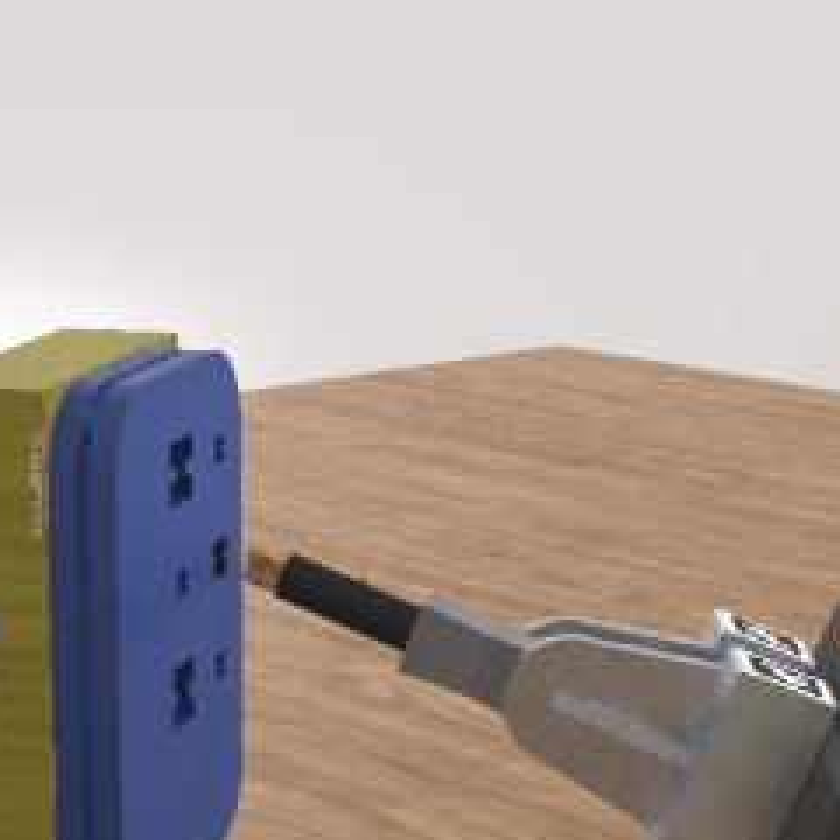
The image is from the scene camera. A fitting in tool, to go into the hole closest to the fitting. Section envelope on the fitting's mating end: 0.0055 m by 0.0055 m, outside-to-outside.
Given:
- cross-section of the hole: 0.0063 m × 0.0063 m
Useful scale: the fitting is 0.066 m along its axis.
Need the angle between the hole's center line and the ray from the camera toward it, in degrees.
71.3°
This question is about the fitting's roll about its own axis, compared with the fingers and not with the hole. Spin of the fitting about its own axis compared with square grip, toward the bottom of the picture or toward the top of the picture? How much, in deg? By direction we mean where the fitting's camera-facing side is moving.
Can't tell exactly from this view: somewhere between 30.0° up and 20.0° down. A closer look or another angle would help.
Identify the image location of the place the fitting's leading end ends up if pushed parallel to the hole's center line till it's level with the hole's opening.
(228, 558)
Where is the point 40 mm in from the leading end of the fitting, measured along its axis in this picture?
(465, 652)
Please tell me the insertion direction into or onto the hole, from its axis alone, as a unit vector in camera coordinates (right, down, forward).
[-0.93, -0.08, 0.35]
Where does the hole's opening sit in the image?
(220, 558)
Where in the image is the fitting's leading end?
(250, 559)
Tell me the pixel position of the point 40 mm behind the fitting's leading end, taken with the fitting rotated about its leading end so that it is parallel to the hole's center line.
(478, 575)
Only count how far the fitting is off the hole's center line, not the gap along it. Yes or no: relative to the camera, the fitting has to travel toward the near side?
Yes
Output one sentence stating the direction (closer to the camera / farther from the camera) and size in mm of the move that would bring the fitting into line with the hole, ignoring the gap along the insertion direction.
Move it 4.6 mm closer to the camera.
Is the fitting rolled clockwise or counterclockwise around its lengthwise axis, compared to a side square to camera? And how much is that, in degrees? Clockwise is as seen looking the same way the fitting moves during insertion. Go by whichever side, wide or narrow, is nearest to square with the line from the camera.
Can't tell exactly from this view: somewhere between 9.0° clockwise and 42.0° counterclockwise. I'd look again from closer, or from another side.
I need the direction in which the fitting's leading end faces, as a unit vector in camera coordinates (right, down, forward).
[-0.89, -0.40, 0.22]
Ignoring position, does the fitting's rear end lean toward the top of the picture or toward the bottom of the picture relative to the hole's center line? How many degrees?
down, 18.9°
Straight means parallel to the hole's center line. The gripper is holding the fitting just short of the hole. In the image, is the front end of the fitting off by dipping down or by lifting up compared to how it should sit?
up
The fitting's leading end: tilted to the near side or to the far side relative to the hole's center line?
near side
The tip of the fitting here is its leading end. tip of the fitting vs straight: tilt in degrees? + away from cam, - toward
-6.5°
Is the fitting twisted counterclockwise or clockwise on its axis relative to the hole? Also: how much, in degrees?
Unclear from this view: somewhere between 22.0° clockwise and 28.0° counterclockwise. I'd look again from closer, or from another side.
